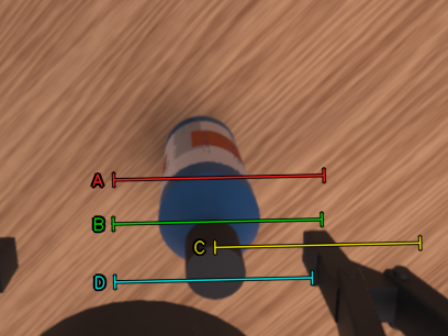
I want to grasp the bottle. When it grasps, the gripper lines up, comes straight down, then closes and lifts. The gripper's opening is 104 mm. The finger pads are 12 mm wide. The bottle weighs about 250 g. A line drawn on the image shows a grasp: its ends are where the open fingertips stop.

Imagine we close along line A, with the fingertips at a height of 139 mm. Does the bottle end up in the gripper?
No.
